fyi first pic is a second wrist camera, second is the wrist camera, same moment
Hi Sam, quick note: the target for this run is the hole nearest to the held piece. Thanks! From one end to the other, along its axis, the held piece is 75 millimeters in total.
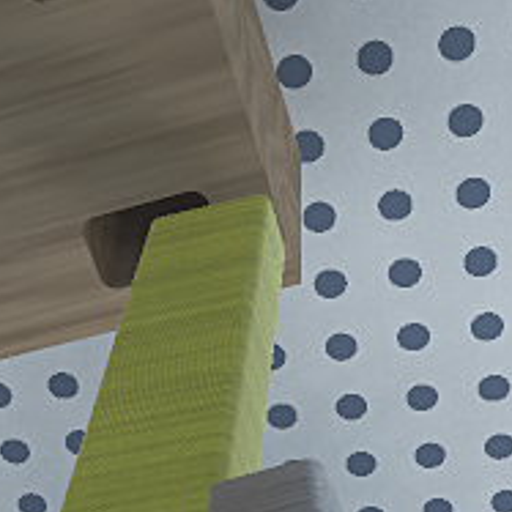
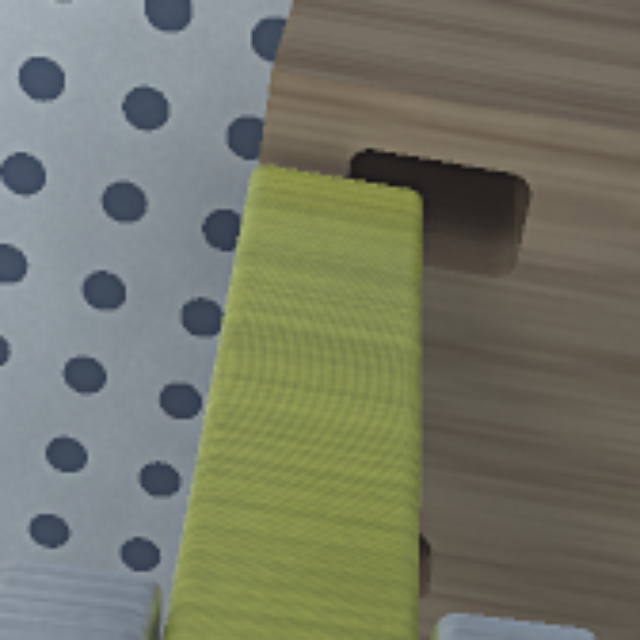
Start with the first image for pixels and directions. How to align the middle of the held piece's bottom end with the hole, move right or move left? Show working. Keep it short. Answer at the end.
Tip at (217, 239), hole at (153, 241)
Gap along the axis ≈ 4.6 mm
Pushed straight in, it lands at (220, 221)
Its miss has a component of 62.4 px right
Scale that way ≈ 8.72 px/mm
Offset = 62.4 / 8.72 = 7.2 mm
Answer: left

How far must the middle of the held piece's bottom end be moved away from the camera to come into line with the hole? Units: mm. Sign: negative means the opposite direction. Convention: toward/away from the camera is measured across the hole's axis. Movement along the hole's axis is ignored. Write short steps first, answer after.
The first image: tip at (217, 239), hole at (153, 241)
The second image: tip at (330, 224), hole at (433, 214)
Let g be the gap along the axis, d the offset away from the first image's camera, and s the offset to the right in the first image
s ≈ 7.2 mm
In the first image it looks -1.7 mm out along the axis: 0.45 g + 0.89 d - 0.04 s = -1.7
In the second image it looks 1.5 mm out along the axis: 0.42 g - 0.77 d - 0.48 s = 1.5
Solving: g = 4.6 mm, d = -3.9 mm
Answer: 3.9

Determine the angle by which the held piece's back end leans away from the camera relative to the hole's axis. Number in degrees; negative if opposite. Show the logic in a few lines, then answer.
If it were straight, the held piece would be seen about 26° from end-on
It's seen about 26° from end-on
Its back end leans 26 - 26 = 0°
Answer: 0

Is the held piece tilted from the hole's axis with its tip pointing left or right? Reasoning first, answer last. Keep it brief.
Tip at (217, 239)
30 mm back along its center line: (187, 381)
If it were straight, that would be at (200, 381)
The difference has a component of 13.4 px left
At about 10.8 px/mm, that's 13.4 / 10.8 = 1.2 mm
Its back end leans asin(1.2 / 30) = 2° that way, so its tip points right
Answer: right
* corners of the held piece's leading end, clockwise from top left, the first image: (147, 220), (268, 192), (287, 258), (169, 284)
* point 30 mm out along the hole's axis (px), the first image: (124, 377)
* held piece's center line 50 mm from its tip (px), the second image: (292, 604)
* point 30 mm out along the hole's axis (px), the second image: (417, 397)
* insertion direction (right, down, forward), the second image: [0.07, -0.51, 0.86]
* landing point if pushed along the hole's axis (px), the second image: (335, 200)

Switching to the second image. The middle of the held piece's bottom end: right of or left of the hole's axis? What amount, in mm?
left, 8.1 mm

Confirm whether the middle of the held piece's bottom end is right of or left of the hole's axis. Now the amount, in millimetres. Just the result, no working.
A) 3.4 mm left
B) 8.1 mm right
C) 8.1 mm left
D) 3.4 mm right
C

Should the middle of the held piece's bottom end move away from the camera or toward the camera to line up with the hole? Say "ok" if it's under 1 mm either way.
ok
